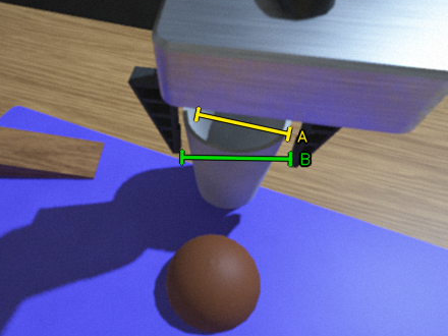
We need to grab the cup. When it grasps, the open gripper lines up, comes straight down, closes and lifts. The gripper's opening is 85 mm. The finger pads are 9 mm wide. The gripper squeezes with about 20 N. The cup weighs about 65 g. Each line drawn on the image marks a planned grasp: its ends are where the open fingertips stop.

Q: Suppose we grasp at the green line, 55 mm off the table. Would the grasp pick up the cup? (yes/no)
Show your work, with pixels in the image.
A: Open fingertips: [182, 157] and [290, 159]
Way in: clear.
The fingers overlap it by 31 mm from their tips.
Width at the pads: 72 mm
Once gripped, the pads press on it about 5° from head-on.
Weight: about 65 g
Center of mass: [230, 154], 17 mm horizontally from the middle of where it's gripped
The pads can hold that.
Answer: yes
